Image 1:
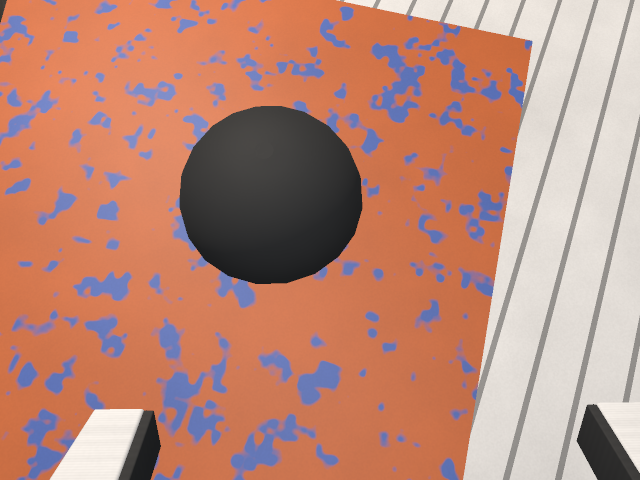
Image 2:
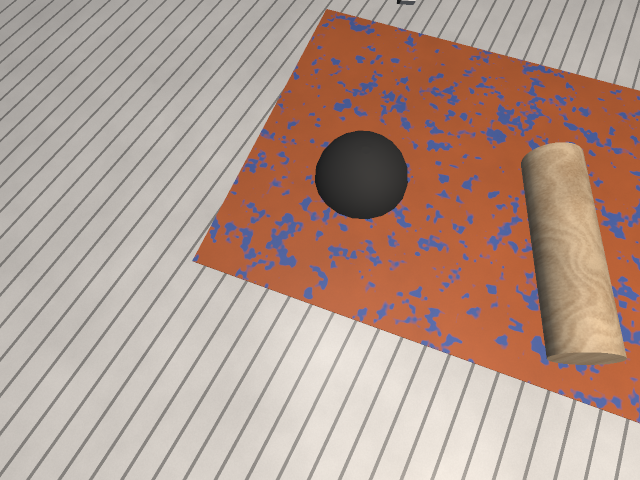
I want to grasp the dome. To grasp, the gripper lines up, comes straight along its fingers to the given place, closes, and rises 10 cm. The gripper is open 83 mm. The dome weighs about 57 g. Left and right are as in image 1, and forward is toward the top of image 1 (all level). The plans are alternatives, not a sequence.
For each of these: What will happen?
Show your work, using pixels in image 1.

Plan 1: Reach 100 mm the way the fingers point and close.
Open fingertips: (228, 213) and (460, 210)
Their height above the table: 18 mm
Way in: a finger hits the dome at (223, 236).
Answer: A finger hits the dome on the way in.

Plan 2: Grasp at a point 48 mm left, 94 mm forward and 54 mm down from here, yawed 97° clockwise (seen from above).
Open fingertips: (186, 265) and (231, 61)
Their height above the table: 28 mm
Way in: clear.
The fingers overlap it by 2 mm from their tips.
They meet a corner or a slope.
That's too steep for friction to hold.
Answer: It slips out as the fingers close.
